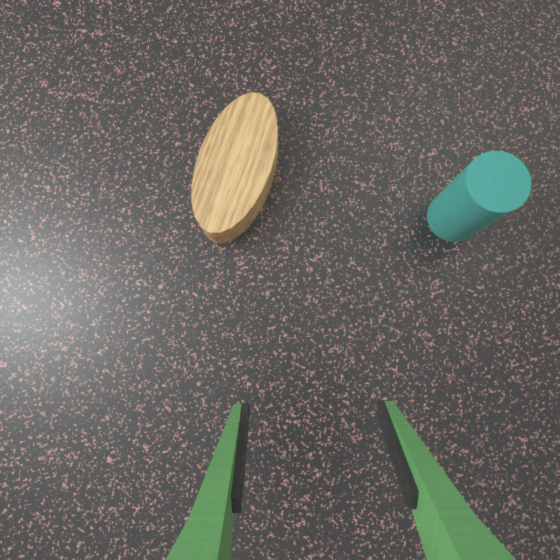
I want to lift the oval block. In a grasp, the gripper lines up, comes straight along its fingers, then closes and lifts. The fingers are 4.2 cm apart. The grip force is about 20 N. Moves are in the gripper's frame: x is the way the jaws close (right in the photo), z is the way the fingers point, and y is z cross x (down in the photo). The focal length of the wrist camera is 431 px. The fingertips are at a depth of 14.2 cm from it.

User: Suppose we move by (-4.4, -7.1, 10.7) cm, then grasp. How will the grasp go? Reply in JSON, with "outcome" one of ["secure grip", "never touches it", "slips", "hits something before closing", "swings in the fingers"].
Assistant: {"outcome": "never touches it"}
